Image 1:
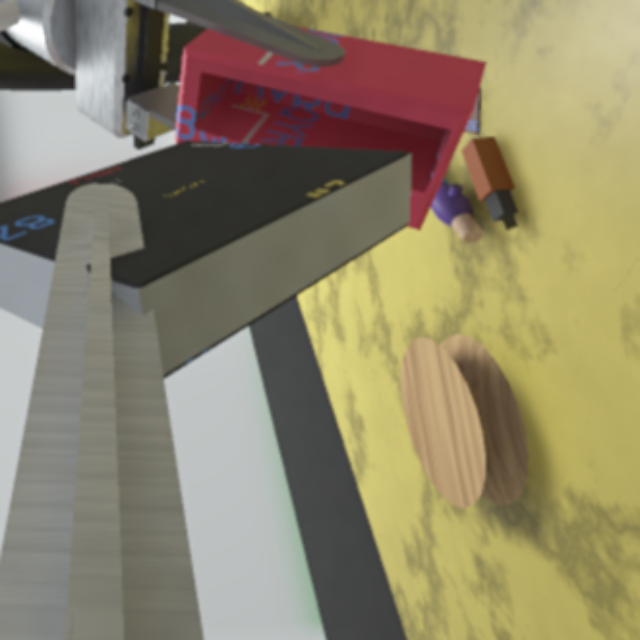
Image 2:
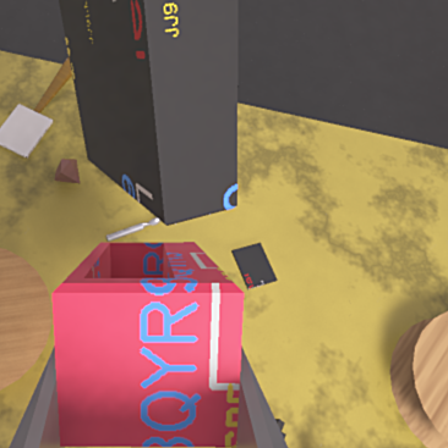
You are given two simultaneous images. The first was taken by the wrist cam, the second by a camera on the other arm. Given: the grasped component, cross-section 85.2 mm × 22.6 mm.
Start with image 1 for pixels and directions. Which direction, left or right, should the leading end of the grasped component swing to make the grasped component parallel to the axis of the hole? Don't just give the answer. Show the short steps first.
Leading end at (282, 176)
50 mm back along its center line: (183, 219)
If it were straight, that would be at (229, 257)
The difference has a component of 55.2 px left
At about 3.36 px/mm, that's 55.2 / 3.36 = 16.4 mm
Its back end leans asin(16.4 / 50) = 19° that way, so its leading end points right
Answer: Left

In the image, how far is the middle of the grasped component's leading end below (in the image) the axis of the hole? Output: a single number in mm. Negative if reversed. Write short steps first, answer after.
Leading end at (282, 176), hole at (307, 129)
Gap along the axis ≈ 27.4 mm
Pushed straight in, it lands at (306, 141)
Its miss has a component of 12.3 px down in the image
Scale that way ≈ 2.43 px/mm
Offset = 12.3 / 2.43 = 5.1 mm
Answer: 5.1

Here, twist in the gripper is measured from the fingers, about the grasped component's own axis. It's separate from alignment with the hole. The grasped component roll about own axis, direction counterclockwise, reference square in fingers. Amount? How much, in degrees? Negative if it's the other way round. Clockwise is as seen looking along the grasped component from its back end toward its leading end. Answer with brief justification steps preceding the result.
Across its leading end, its midline runs from (281, 147) to (284, 204)
Square in the fingers, that would run from (291, 149) to (275, 201)
So it's rolled about 21° counterclockwise
Answer: 21

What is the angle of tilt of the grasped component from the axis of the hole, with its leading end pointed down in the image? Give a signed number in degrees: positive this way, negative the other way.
6

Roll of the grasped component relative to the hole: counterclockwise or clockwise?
Counterclockwise

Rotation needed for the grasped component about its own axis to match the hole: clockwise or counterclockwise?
Clockwise

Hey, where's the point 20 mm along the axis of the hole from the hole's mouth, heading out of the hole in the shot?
(291, 153)

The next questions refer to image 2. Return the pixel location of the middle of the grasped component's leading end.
(147, 180)

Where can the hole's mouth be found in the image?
(133, 255)

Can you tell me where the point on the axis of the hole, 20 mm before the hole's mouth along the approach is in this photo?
(133, 201)

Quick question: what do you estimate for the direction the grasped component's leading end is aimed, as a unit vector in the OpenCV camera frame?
[0.12, 0.84, 0.53]

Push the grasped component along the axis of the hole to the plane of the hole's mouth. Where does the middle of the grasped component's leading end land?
(147, 255)

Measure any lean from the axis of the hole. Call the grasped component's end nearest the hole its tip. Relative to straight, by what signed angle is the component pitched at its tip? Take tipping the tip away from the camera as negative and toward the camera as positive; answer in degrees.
-19°

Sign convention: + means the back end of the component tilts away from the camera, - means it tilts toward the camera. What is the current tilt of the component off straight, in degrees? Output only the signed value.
-19
